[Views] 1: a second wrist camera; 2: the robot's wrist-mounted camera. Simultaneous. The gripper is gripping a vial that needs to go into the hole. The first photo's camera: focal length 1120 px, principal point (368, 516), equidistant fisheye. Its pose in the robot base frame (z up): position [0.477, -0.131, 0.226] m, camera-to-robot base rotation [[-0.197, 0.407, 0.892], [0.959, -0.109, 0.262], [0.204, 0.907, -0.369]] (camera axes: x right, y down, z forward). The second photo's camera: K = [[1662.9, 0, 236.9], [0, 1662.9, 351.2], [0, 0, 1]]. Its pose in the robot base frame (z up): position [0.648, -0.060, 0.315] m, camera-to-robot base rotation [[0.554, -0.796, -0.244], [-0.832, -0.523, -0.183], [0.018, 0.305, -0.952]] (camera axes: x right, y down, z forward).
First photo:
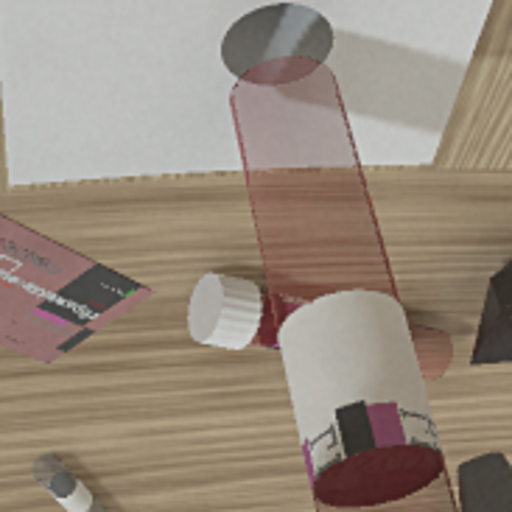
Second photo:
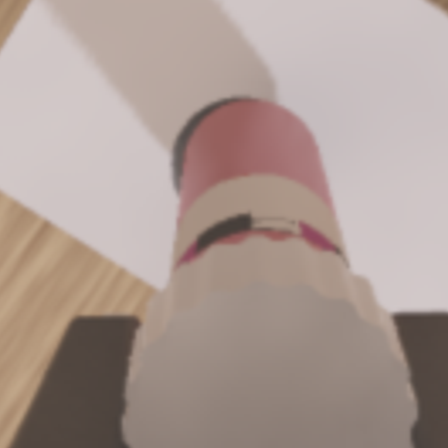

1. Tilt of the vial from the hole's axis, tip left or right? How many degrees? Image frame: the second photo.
Right, 1 deg

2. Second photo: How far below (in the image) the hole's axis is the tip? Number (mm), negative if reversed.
-1.9
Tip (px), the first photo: (283, 91)
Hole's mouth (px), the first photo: (277, 45)
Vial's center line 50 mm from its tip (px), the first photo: (341, 328)
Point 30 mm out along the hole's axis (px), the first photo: (307, 170)
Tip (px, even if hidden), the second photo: (252, 166)
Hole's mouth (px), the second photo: (240, 166)
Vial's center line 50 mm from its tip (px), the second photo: (258, 259)
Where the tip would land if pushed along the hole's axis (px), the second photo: (250, 153)
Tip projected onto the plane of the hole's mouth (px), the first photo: (274, 55)
